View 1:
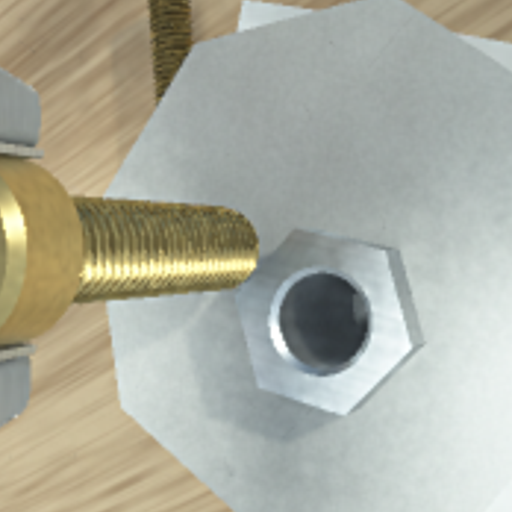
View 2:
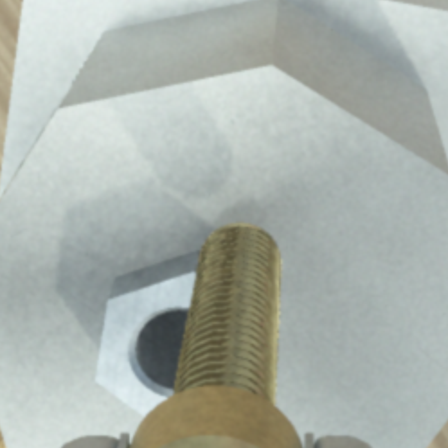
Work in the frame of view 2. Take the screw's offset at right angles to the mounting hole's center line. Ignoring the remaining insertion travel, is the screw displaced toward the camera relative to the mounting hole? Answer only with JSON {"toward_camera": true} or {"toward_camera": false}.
{"toward_camera": true}
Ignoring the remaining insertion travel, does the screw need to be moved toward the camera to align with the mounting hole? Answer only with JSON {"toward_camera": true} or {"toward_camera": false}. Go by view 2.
{"toward_camera": false}
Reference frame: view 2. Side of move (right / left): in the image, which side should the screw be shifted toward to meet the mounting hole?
Left
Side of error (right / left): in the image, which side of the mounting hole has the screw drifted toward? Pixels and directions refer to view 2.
Right
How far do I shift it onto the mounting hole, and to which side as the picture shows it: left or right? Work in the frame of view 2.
7 mm to the left
